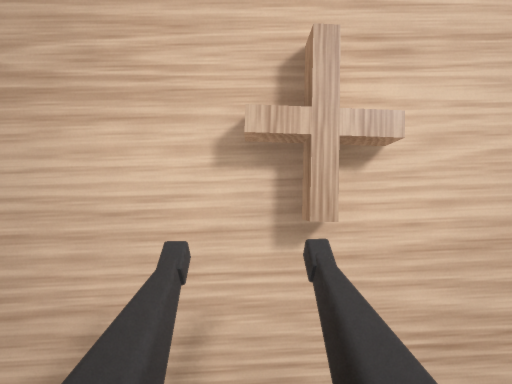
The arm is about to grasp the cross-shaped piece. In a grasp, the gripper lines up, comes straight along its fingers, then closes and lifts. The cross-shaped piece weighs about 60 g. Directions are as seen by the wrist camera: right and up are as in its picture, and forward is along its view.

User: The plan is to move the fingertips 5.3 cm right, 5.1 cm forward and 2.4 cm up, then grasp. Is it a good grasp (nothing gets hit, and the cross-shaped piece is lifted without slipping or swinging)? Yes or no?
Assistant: Yes
